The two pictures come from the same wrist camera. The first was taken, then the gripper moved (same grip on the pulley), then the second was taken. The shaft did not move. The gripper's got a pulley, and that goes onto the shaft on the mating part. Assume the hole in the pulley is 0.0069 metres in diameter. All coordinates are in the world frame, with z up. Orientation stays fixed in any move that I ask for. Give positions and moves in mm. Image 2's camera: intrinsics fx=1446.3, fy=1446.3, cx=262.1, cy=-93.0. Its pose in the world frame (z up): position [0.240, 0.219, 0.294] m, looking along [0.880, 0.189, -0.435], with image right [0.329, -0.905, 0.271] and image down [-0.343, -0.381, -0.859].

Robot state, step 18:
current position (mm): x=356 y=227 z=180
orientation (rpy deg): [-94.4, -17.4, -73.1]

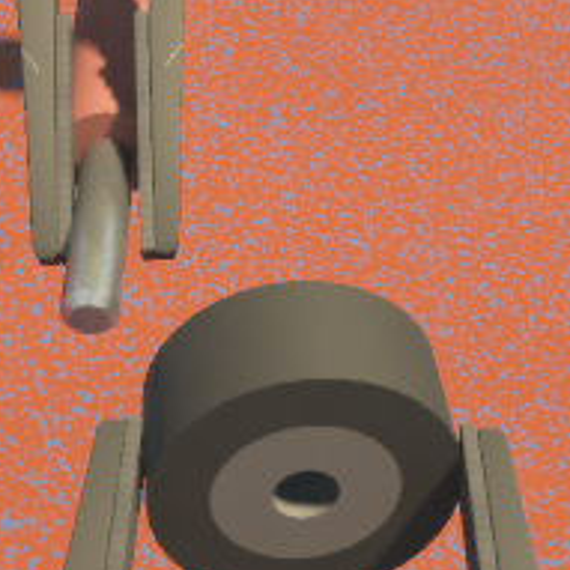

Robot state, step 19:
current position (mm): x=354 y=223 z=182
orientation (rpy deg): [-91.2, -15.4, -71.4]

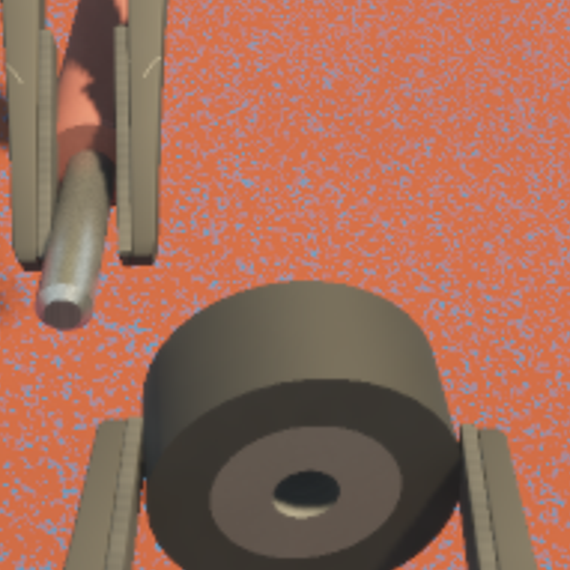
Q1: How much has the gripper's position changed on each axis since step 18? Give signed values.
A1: x=-2 y=-4 z=2
